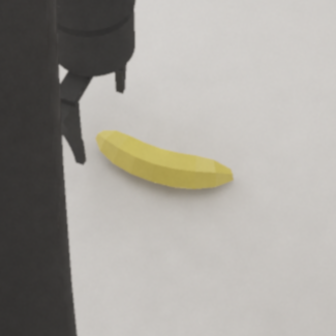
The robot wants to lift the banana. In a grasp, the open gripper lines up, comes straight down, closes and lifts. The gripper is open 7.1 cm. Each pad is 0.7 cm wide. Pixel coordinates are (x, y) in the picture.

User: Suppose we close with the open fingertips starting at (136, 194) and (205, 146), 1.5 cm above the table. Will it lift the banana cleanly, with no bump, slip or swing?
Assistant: No
